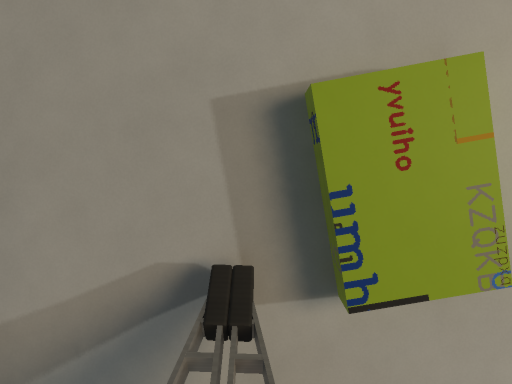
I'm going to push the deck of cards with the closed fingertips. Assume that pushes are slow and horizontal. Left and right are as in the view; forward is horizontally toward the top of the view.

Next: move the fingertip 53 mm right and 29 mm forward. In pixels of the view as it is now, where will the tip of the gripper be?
[369, 201]

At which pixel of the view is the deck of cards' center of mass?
[403, 185]

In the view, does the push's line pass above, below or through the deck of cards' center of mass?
Through it

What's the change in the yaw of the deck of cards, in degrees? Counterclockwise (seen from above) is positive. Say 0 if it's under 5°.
0
